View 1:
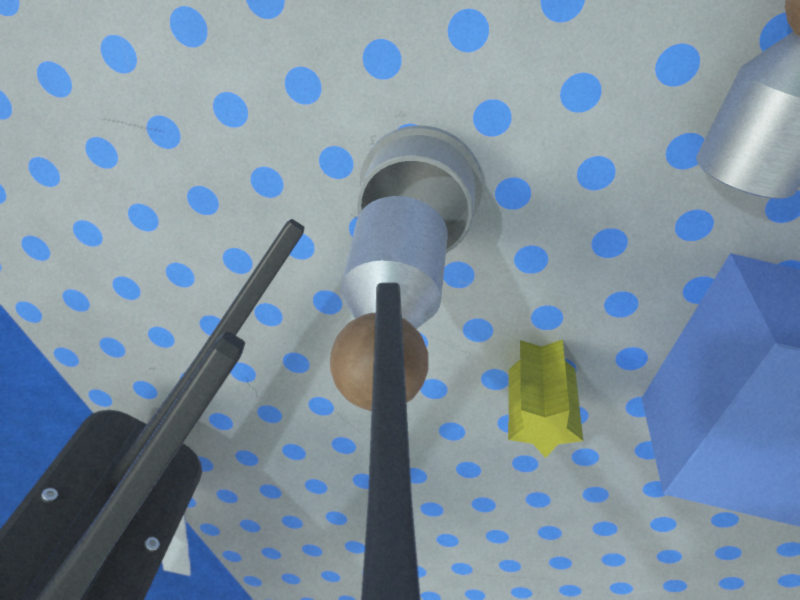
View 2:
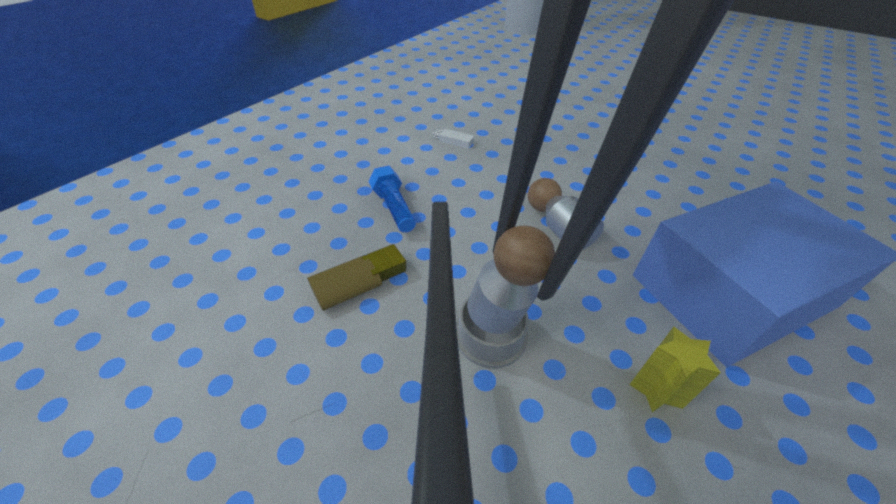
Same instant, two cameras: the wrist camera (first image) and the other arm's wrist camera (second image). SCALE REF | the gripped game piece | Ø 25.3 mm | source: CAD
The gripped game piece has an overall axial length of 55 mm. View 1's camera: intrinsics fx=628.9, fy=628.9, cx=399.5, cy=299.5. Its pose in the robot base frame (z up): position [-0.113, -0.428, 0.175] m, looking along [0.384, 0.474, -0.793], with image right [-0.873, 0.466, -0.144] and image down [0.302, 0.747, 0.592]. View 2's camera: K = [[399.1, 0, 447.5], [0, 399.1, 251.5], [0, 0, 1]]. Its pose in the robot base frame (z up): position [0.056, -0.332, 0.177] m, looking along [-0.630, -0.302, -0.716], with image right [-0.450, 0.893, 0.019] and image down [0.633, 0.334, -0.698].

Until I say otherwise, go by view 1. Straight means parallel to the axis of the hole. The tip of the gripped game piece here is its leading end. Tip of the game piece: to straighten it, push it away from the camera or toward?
Away
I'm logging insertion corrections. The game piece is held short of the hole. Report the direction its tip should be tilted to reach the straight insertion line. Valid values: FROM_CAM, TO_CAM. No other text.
FROM_CAM
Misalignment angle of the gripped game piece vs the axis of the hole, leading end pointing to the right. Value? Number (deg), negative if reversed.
-4.0
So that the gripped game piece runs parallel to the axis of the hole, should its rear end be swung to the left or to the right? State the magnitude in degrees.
left, 4.0°
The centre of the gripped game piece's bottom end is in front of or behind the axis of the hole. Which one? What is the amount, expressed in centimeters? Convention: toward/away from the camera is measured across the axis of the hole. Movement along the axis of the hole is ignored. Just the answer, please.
behind, 0.19 cm
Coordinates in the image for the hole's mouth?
(414, 211)
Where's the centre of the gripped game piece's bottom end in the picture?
(401, 230)
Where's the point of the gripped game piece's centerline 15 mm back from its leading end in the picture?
(395, 270)
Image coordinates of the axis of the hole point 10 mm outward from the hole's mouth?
(409, 228)
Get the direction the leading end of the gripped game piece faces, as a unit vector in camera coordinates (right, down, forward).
[0.12, -0.75, 0.65]
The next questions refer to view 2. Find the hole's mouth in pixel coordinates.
(494, 315)
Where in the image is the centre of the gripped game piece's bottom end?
(494, 308)
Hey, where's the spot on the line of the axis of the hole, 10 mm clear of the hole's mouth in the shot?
(496, 302)
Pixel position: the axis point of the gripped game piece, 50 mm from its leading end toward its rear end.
(529, 246)
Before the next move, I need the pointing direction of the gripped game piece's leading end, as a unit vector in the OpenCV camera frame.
[-0.16, 0.56, 0.81]
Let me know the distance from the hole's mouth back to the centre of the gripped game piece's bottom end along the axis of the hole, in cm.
0.89 cm
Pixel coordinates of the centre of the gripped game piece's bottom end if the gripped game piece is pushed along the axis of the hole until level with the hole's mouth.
(492, 319)
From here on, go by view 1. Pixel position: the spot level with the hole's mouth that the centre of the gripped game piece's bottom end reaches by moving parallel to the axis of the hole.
(406, 215)
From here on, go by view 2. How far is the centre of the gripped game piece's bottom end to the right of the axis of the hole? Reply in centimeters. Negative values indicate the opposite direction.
-0.05
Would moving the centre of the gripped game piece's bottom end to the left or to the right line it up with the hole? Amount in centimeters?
right, 0.05 cm
